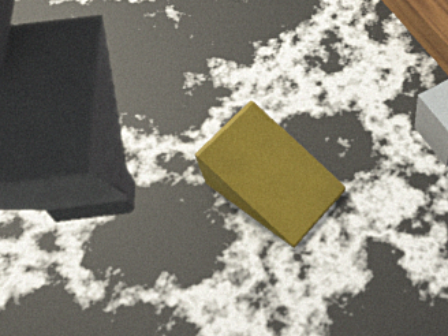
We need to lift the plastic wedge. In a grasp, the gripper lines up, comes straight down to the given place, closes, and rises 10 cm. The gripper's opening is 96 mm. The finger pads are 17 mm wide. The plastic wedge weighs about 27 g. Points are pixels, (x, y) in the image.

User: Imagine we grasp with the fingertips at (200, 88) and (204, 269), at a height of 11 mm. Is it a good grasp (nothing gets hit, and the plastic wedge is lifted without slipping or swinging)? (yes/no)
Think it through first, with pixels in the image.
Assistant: Way in: clear.
The fingers overlap it by 14 mm from their tips.
They meet a corner or a slope.
That's too steep for friction to hold.
Answer: no
